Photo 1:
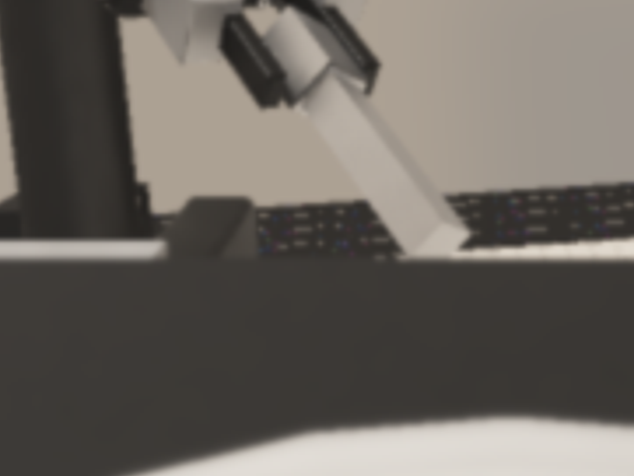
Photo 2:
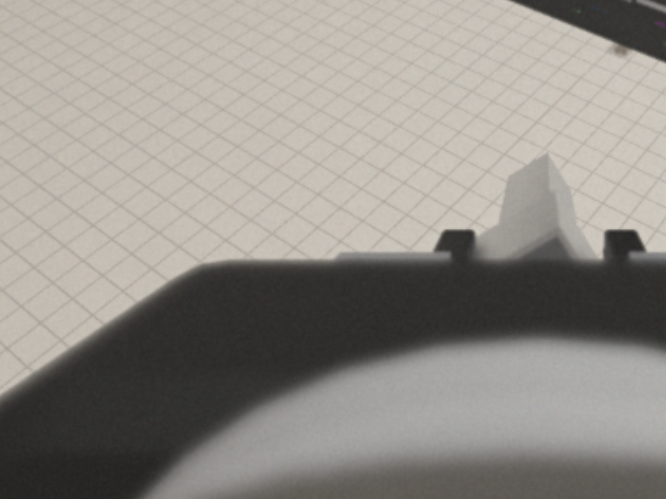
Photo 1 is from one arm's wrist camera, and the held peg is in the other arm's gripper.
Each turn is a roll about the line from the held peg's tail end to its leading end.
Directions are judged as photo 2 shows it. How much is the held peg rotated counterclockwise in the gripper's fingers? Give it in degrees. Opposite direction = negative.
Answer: 31.5

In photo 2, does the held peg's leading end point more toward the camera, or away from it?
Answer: Away
